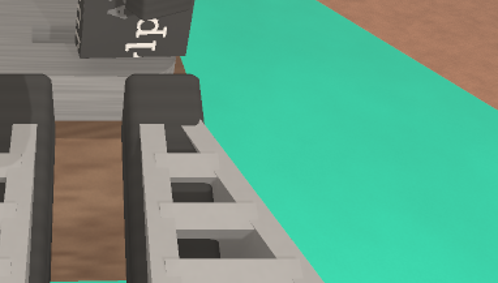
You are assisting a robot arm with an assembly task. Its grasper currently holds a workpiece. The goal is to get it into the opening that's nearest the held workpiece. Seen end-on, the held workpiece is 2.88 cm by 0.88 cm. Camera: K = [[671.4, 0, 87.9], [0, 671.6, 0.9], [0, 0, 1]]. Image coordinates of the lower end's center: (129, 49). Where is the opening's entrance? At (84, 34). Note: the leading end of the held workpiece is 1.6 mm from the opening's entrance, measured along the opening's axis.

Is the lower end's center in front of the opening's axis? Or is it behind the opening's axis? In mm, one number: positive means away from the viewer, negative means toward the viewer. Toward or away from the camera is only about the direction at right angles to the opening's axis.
-7.7
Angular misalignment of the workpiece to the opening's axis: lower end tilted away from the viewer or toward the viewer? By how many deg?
toward, 2 degrees
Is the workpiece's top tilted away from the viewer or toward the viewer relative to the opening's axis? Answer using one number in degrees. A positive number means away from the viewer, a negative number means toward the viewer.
+2
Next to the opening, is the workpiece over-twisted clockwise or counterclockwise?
counterclockwise
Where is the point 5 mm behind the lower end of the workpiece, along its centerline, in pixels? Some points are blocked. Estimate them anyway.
(131, 32)
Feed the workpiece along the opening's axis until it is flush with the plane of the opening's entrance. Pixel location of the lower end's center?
(129, 53)
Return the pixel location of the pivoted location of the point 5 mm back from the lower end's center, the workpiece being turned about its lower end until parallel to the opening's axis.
(131, 33)
